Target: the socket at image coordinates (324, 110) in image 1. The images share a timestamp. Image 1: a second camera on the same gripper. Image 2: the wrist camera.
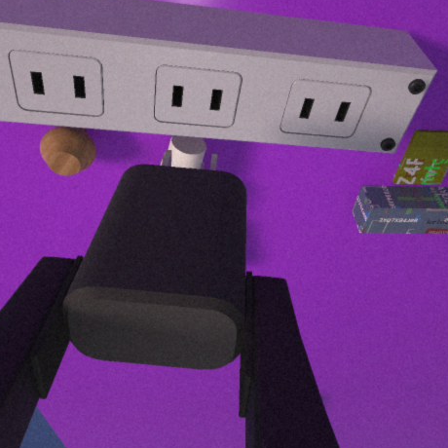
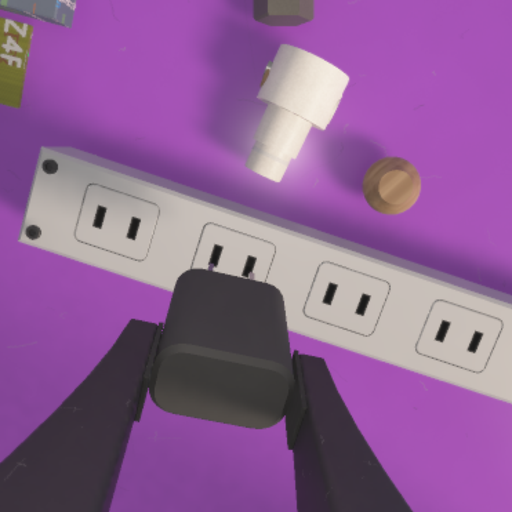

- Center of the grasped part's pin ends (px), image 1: (191, 161)
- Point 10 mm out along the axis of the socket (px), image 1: (331, 128)
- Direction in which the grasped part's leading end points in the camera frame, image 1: [0.05, -0.52, 0.85]
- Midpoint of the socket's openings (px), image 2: (116, 222)
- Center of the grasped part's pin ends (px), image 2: (229, 276)
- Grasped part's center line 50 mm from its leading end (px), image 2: (223, 368)
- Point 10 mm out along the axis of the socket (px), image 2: (108, 226)
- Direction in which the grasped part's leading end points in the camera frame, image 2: [-0.04, -0.39, 0.92]
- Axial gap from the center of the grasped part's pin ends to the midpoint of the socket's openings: 29.7 mm
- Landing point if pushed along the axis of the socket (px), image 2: (237, 258)
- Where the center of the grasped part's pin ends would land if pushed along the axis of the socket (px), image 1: (192, 101)

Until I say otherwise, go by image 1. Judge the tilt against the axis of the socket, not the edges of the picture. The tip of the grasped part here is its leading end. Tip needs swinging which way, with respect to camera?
Toward the camera.

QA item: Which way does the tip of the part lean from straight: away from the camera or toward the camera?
The tip leans 12° away from the camera.

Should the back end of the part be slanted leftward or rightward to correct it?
It should be slanted rightward.

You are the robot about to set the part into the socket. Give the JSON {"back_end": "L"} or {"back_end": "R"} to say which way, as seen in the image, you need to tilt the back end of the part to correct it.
{"back_end": "R"}

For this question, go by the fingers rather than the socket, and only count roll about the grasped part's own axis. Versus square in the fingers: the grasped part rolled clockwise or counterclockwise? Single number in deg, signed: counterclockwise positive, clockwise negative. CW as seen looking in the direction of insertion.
0

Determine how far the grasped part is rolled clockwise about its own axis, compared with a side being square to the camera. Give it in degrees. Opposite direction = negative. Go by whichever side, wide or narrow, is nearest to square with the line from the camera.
-9

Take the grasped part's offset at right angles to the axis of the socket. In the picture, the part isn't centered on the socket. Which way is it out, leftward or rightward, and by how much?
Leftward, 42.8 mm

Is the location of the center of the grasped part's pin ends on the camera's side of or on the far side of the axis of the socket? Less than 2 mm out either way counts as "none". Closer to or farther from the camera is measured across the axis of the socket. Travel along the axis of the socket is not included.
Camera's side

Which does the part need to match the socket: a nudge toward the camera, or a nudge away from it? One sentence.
It needs a nudge away from the camera.

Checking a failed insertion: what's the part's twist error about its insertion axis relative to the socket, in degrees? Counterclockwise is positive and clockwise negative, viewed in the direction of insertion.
4°

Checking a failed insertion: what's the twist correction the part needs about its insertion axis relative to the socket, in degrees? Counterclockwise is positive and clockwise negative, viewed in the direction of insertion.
-4°
